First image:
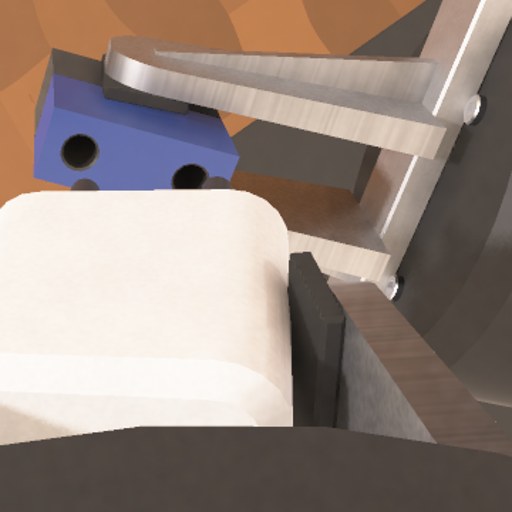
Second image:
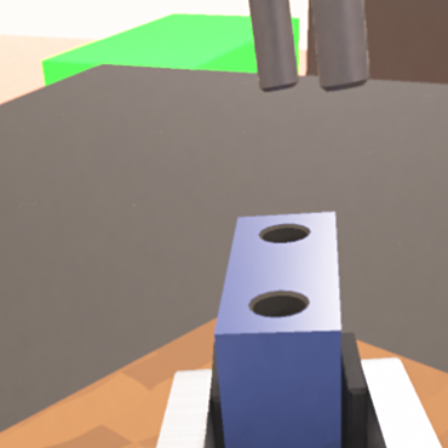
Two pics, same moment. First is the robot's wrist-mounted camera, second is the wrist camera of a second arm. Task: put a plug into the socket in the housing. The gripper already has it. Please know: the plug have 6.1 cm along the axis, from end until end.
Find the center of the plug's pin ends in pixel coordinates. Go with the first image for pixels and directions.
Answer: (150, 190)
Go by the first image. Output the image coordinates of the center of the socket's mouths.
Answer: (135, 167)
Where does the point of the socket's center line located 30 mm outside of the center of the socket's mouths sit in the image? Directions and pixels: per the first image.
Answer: (152, 244)
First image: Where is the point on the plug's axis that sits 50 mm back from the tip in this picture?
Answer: (102, 386)
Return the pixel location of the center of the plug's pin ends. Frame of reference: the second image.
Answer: (309, 88)
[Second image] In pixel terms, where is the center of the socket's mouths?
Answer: (282, 265)
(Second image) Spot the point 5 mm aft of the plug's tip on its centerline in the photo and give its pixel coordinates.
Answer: (303, 33)
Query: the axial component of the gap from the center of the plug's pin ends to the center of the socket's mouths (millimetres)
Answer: 18.4 mm
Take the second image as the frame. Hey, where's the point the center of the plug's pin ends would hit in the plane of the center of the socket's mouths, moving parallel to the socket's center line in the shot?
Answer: (312, 262)
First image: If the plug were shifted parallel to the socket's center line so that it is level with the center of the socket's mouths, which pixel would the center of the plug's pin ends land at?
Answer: (139, 147)
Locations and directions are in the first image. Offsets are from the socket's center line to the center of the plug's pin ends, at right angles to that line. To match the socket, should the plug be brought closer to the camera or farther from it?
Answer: Farther
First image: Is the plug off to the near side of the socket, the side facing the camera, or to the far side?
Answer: near
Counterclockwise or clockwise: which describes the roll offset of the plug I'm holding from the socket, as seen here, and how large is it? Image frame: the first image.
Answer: Counterclockwise, 21°.
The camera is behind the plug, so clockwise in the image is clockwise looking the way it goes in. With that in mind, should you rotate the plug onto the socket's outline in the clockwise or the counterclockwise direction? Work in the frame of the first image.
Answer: Rotate it in the clockwise direction.
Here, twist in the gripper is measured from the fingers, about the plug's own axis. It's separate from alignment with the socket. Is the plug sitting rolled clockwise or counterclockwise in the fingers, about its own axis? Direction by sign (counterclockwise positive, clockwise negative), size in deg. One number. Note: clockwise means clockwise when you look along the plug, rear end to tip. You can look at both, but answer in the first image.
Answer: 0
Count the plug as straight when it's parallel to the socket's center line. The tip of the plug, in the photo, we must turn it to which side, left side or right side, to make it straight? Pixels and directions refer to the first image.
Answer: left
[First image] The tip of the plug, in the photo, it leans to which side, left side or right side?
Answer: right
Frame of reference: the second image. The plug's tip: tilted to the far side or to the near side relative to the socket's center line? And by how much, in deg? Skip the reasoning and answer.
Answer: Near side, 10°
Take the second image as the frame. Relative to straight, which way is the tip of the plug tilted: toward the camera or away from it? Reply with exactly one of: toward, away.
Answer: toward
